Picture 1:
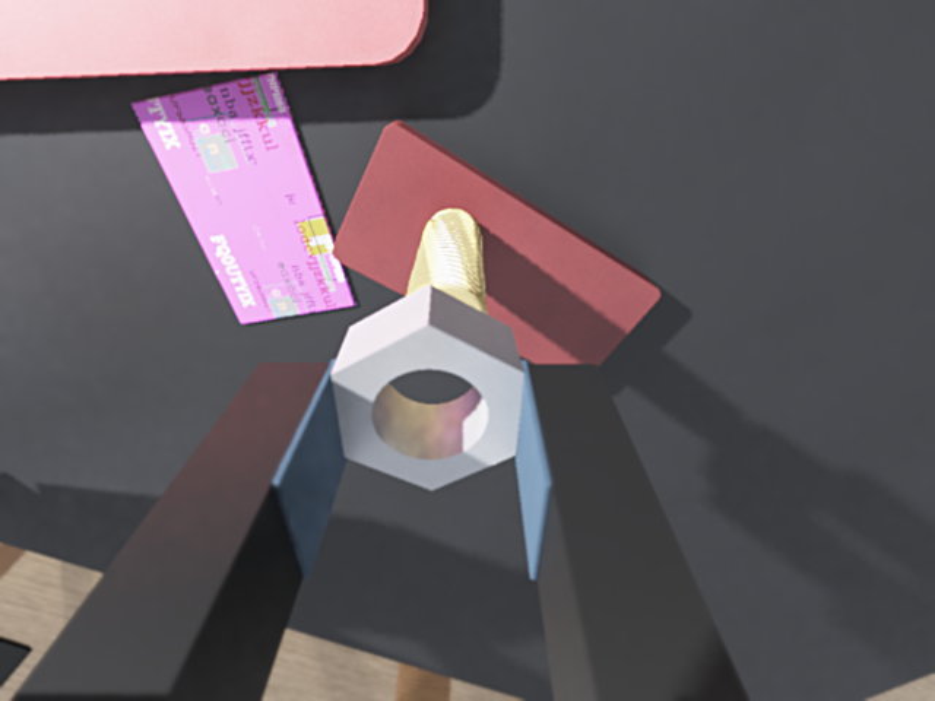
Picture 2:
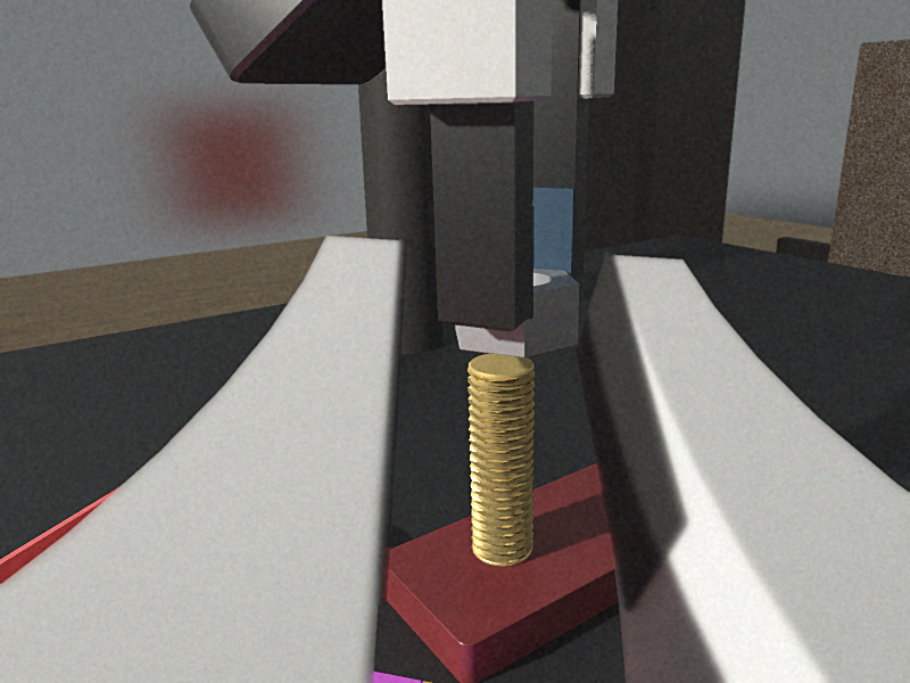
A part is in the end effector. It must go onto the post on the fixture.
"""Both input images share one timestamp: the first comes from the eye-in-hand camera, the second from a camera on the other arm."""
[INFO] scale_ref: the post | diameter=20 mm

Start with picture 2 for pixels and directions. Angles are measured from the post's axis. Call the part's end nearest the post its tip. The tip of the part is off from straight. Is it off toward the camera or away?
toward
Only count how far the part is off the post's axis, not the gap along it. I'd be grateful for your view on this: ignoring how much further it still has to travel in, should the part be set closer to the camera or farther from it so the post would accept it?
farther
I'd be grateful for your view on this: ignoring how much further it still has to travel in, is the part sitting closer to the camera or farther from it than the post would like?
closer
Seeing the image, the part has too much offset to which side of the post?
The right
